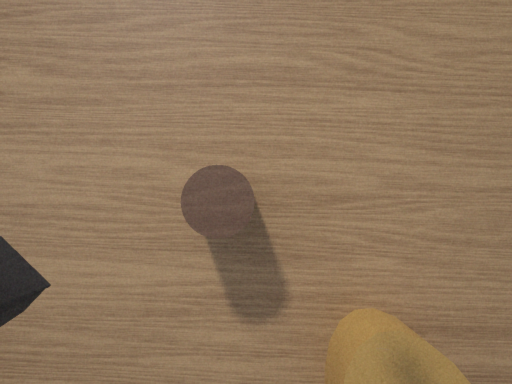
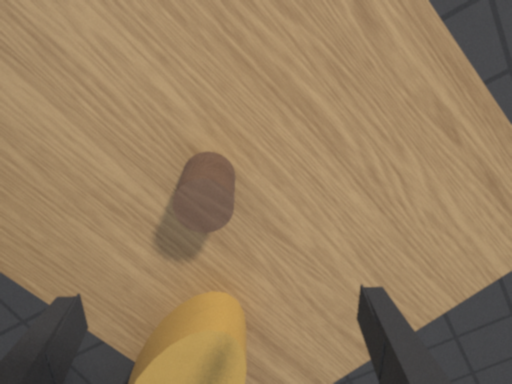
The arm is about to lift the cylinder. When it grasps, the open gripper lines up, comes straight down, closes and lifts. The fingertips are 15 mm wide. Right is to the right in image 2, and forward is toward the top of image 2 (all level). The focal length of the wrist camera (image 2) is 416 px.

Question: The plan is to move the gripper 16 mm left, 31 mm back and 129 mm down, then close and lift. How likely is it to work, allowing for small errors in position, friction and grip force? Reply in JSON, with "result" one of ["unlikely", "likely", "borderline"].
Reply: {"result": "borderline"}

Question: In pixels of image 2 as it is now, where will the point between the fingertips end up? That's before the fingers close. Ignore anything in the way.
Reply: (208, 209)

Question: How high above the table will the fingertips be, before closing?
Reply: 11 mm

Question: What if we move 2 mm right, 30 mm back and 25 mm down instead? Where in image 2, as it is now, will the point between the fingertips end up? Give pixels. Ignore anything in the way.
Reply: (232, 320)

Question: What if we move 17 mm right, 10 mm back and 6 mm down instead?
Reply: (272, 314)

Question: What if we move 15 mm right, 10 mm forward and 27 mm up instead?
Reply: (271, 343)

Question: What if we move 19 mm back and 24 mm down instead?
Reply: (226, 302)
